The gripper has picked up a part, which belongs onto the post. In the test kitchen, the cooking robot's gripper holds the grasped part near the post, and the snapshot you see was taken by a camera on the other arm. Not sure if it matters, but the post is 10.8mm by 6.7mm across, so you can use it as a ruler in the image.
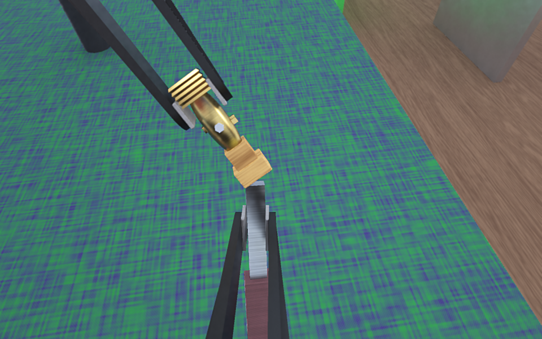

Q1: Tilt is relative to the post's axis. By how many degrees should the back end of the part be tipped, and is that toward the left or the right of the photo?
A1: 32.6°, toward the right.
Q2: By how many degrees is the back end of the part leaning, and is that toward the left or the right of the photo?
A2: 32.6°, toward the left.
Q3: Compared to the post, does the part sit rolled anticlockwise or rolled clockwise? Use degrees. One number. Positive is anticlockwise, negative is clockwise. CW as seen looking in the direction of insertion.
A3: 2.0
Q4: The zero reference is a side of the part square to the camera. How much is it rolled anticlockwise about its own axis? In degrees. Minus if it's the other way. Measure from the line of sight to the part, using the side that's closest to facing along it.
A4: -6.4
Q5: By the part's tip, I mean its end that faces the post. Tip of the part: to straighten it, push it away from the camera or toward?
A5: Toward
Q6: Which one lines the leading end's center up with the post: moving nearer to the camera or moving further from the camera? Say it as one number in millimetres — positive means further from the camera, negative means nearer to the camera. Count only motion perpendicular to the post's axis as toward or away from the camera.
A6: 1
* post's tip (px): [254, 183]
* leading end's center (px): [256, 174]
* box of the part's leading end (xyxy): [242, 161, 272, 189]
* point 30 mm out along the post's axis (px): [252, 131]
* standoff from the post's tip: 6 mm
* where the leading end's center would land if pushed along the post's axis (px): [257, 183]
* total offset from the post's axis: 2 mm
